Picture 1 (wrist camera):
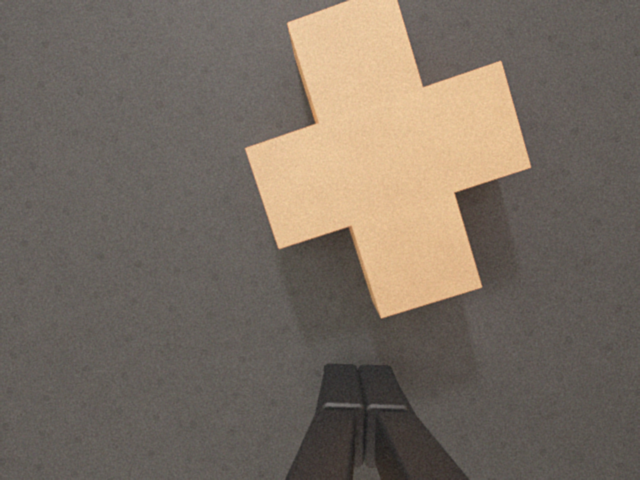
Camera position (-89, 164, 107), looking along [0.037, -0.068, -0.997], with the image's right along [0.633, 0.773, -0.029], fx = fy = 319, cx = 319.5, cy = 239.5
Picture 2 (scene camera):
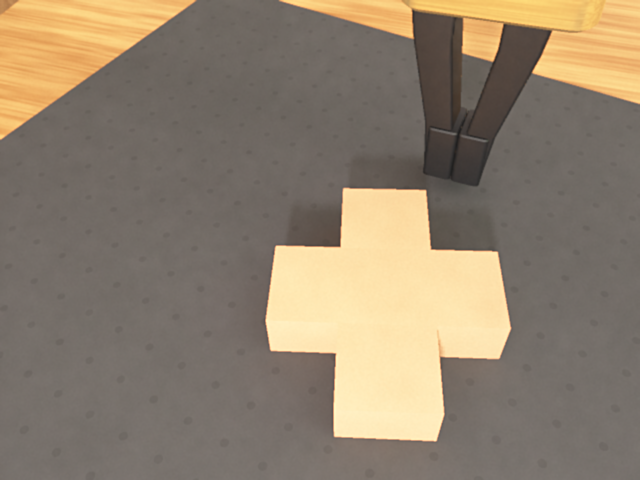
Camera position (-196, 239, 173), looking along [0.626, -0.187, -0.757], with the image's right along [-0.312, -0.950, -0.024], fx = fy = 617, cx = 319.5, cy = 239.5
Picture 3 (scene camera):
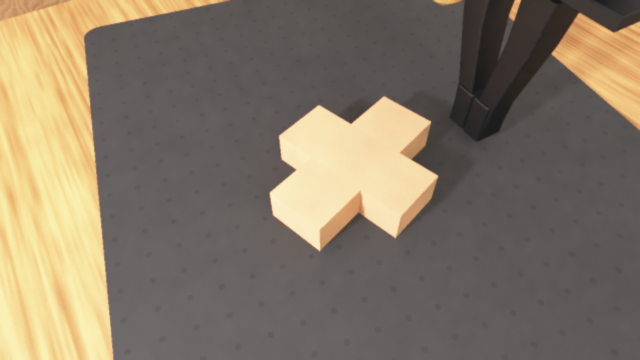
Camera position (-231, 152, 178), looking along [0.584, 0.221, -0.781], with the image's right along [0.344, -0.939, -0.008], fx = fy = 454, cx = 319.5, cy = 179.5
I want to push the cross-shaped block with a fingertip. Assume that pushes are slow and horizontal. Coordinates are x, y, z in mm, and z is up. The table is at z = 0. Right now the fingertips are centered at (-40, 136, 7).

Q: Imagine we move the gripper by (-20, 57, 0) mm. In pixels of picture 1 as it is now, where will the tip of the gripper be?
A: (461, 229)

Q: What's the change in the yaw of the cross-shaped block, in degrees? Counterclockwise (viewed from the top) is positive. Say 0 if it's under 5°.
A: 28

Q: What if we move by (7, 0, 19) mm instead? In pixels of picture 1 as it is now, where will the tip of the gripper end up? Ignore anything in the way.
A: (379, 446)

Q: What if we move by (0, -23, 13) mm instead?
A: (298, 461)

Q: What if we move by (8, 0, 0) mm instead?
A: (373, 408)
